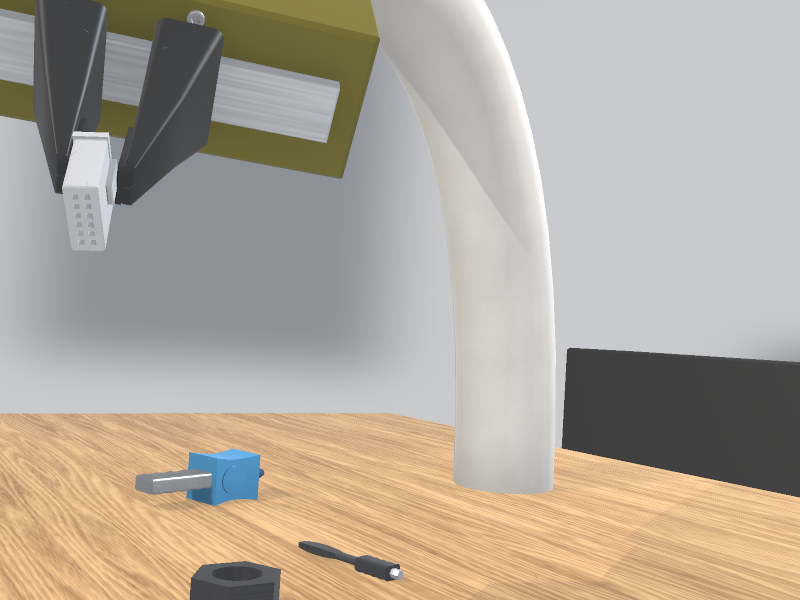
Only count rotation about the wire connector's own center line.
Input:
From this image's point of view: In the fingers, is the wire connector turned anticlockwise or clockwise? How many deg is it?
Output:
Anticlockwise, 8.8 deg

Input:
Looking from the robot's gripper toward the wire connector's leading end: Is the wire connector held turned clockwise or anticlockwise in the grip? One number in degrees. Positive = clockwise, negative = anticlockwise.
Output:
8.8

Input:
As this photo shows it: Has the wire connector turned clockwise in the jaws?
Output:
No

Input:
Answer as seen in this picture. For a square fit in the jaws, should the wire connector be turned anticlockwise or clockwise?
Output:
Clockwise
